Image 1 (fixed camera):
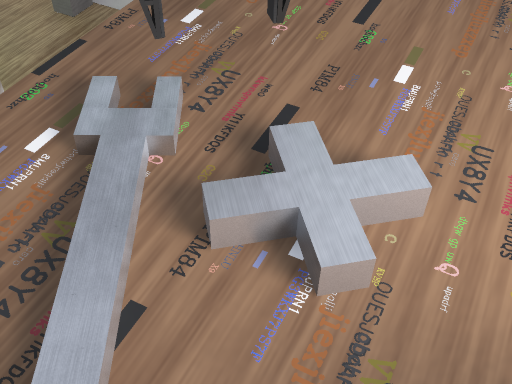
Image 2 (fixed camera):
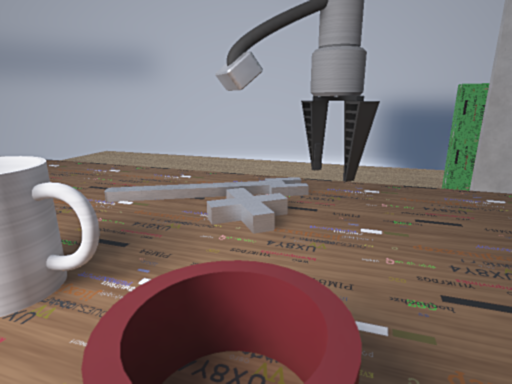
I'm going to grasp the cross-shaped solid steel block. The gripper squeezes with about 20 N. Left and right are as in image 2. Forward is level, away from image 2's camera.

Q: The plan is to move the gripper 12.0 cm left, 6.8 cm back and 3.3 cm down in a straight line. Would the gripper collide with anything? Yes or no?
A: Yes
